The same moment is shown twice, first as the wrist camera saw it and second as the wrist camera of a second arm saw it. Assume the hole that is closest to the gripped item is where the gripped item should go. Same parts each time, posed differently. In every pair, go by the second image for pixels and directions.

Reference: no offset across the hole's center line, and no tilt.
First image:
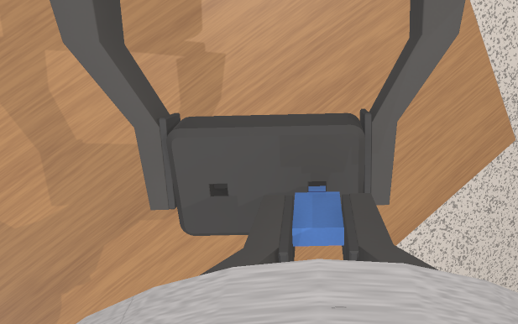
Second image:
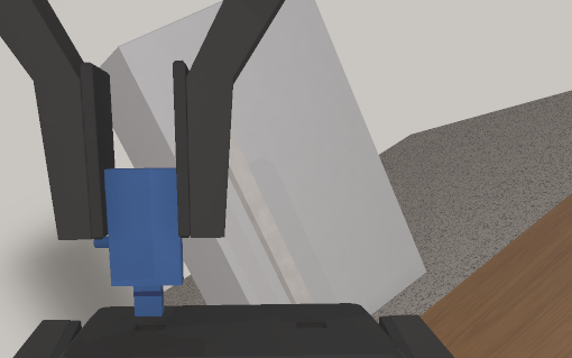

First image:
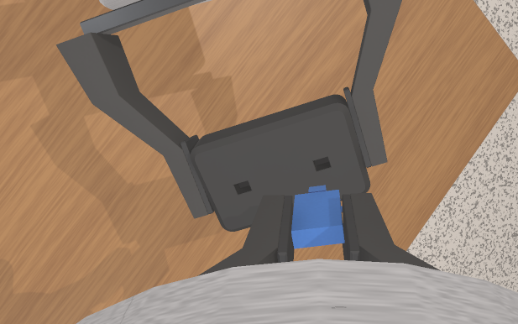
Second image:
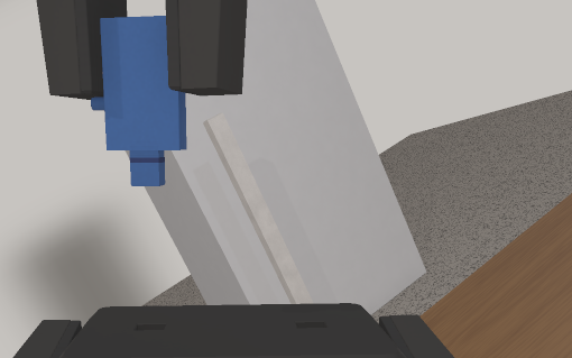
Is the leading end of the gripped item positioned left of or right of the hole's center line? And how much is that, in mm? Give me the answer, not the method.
Right, 1 mm
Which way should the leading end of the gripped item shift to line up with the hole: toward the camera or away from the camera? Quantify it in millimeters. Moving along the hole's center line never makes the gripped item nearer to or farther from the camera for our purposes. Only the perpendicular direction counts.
Away, 2 mm
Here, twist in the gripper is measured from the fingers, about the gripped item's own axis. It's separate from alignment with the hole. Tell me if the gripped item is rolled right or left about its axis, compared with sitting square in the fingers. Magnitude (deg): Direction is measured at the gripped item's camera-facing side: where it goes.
Right, 6.7 deg
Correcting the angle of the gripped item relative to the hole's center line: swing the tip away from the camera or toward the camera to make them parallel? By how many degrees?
Toward, 0.1 deg
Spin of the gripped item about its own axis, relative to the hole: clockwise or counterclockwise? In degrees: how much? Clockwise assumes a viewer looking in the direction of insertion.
Clockwise, 9.7 deg
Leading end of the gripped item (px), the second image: (148, 185)
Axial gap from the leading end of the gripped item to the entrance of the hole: 28 mm

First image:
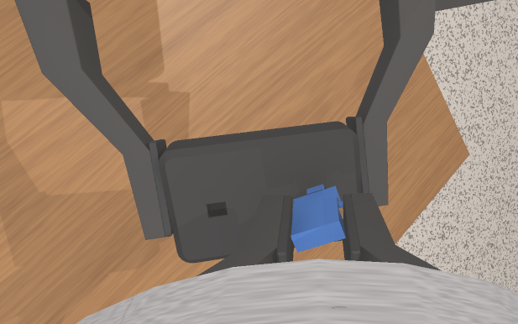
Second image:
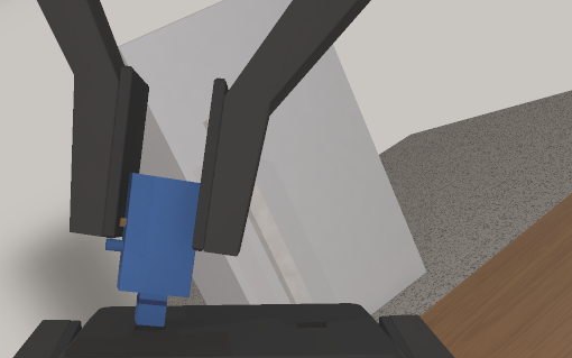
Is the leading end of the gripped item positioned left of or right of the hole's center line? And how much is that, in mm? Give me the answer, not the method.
0 mm
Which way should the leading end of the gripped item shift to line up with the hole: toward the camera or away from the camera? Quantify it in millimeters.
Away, 2 mm
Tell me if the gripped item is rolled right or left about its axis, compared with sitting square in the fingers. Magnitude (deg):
Right, 18.1 deg
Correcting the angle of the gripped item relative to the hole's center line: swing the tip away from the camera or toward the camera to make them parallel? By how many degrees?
Away, 4.5 deg
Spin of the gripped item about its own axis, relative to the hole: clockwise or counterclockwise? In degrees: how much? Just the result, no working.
Counterclockwise, 14.5 deg
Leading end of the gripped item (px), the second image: (148, 323)
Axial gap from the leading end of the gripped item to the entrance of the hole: 1 mm

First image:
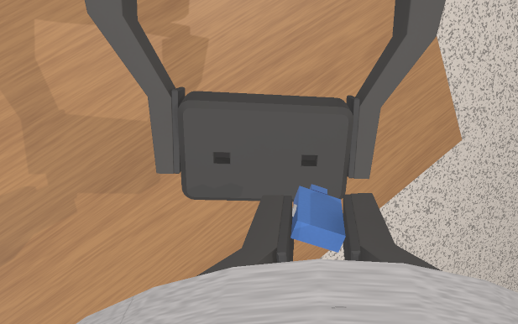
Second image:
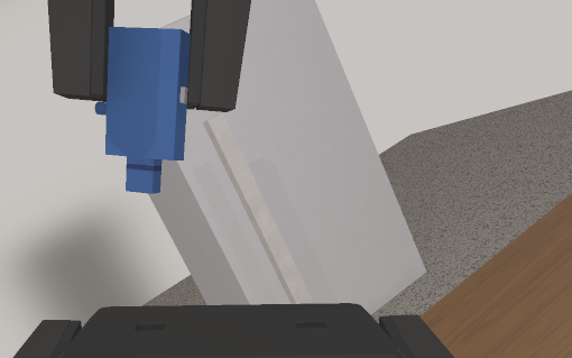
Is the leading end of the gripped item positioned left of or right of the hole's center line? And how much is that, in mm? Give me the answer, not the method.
0 mm
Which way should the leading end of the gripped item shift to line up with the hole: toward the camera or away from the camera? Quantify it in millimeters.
0 mm
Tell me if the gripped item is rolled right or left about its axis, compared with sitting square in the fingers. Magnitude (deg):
Left, 21.2 deg
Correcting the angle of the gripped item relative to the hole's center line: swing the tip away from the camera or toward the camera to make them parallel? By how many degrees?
Toward, 0.9 deg
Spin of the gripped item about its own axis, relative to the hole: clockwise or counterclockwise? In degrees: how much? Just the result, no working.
Clockwise, 15.8 deg
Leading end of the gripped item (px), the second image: (143, 192)
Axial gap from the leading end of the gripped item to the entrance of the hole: 27 mm

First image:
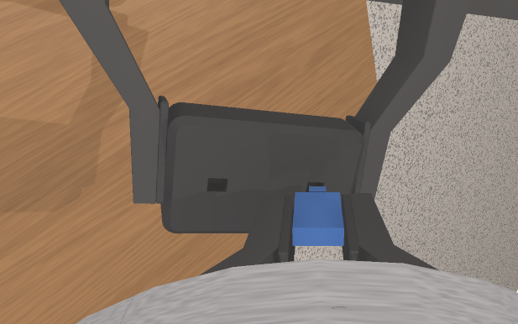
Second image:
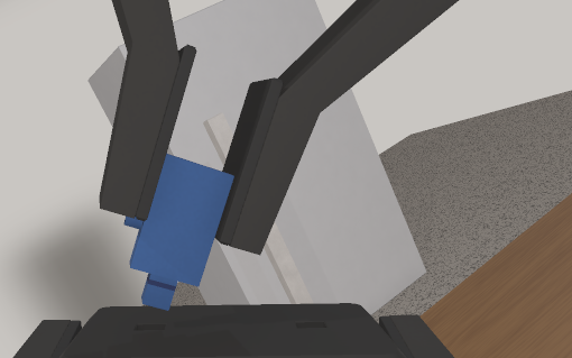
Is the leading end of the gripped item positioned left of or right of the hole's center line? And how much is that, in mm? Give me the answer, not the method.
Right, 1 mm
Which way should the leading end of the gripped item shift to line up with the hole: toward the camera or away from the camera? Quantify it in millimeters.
Away, 1 mm
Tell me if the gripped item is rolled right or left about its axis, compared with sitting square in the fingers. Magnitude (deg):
Left, 1.9 deg
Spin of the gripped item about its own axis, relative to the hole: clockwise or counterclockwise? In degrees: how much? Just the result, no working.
Counterclockwise, 10.5 deg
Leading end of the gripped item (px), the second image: (154, 304)
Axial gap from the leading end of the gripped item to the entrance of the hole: 5 mm
